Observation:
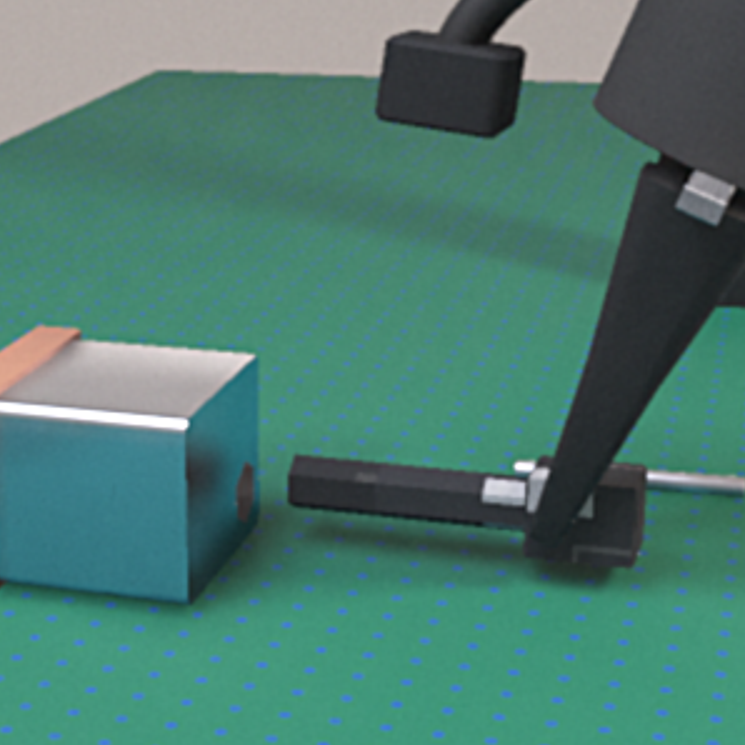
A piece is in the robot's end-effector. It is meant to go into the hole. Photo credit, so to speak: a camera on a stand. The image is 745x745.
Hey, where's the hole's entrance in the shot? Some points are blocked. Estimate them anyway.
[245, 491]
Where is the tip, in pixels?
[294, 480]
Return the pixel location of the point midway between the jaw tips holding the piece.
[550, 525]
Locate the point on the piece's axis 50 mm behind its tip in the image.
[458, 497]
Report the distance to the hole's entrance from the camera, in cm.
57.7 cm
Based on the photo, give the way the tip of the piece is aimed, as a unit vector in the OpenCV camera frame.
[-0.94, -0.08, 0.32]
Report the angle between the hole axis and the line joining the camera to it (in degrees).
74°
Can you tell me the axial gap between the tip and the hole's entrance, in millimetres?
12.8 mm
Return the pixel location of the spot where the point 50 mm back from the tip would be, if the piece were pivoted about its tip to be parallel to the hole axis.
[458, 497]
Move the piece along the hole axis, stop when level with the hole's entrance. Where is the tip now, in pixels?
[254, 476]
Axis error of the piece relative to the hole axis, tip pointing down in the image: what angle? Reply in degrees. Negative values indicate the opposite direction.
0
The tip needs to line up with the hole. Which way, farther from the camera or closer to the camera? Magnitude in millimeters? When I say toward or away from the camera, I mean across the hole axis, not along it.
Can't tell exactly from this view: somewhere between 11.0 mm closer and 0.0 mm. I'd look again from closer, or from another side.
